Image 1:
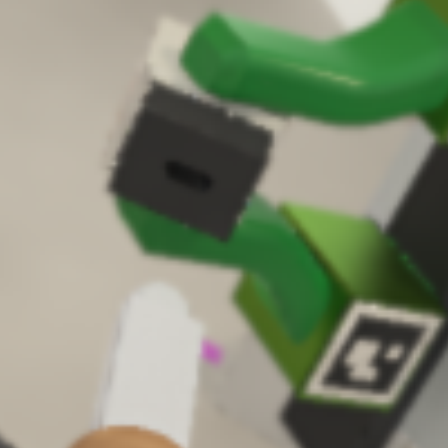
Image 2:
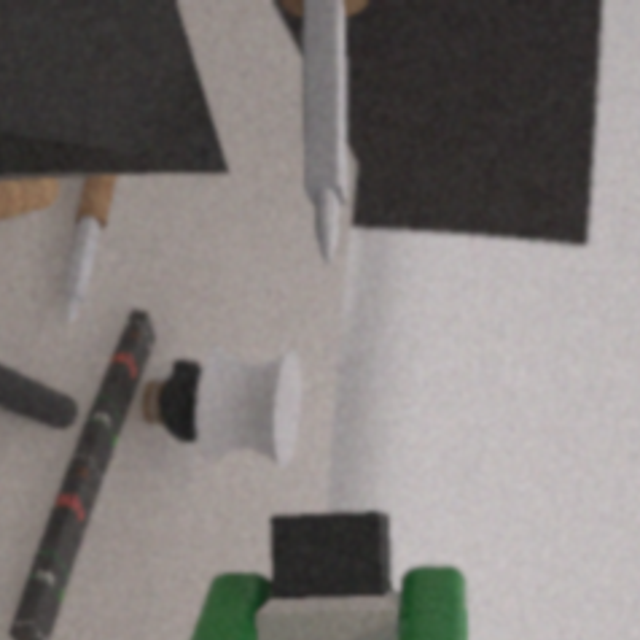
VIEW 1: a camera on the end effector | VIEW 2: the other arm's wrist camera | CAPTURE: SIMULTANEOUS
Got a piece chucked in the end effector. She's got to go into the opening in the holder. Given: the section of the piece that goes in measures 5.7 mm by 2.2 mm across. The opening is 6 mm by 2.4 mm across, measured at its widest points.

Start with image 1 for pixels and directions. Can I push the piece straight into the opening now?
Yes. It's lined up and straight, so push it straight in.

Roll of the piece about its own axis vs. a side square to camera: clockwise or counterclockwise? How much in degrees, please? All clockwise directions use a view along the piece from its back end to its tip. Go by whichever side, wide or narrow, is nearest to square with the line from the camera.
Clockwise, 14.4°

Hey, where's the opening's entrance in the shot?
(187, 176)

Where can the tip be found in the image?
(165, 289)

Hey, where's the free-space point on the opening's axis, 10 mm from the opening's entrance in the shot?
(180, 210)

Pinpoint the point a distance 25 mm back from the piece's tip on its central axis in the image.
(142, 416)

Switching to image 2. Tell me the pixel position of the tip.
(326, 260)

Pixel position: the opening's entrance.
(333, 513)

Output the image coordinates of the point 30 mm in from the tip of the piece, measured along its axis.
(324, 37)

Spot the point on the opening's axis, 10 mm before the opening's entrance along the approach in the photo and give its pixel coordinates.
(330, 426)

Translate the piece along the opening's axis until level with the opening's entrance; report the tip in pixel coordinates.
(333, 513)

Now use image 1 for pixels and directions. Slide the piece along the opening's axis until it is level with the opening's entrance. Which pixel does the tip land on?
(187, 176)
